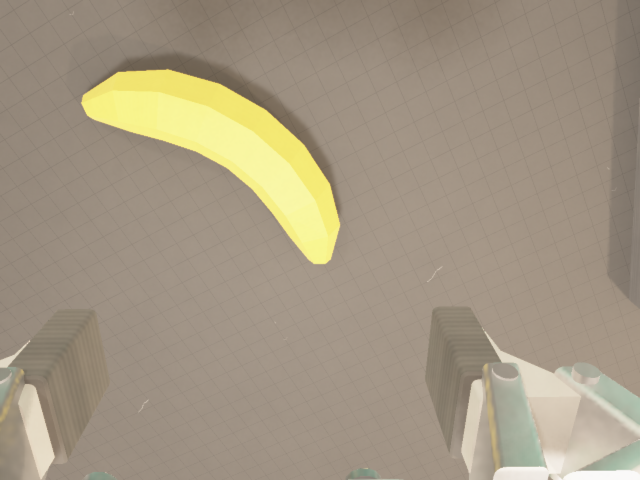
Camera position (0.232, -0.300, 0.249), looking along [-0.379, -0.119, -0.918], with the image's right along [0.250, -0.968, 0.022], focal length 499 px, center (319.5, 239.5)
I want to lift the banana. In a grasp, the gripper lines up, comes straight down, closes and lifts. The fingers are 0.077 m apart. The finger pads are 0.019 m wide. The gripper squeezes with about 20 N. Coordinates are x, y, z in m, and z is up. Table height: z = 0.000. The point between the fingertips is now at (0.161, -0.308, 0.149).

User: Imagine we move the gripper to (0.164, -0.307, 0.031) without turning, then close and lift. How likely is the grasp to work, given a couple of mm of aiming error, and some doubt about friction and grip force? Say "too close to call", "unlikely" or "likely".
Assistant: unlikely

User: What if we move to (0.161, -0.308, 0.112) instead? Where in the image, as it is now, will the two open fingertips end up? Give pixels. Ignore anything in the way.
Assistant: (149, 275) and (401, 274)

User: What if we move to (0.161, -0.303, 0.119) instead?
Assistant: (127, 283) and (391, 282)

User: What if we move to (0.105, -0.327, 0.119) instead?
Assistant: (180, 440) and (406, 437)

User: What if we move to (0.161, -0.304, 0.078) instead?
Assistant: (166, 229) and (375, 229)

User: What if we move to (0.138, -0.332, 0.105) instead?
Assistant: (220, 338) and (444, 337)

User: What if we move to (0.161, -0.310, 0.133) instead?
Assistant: (136, 313) and (422, 311)

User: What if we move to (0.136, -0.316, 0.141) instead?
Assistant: (138, 410) and (418, 407)
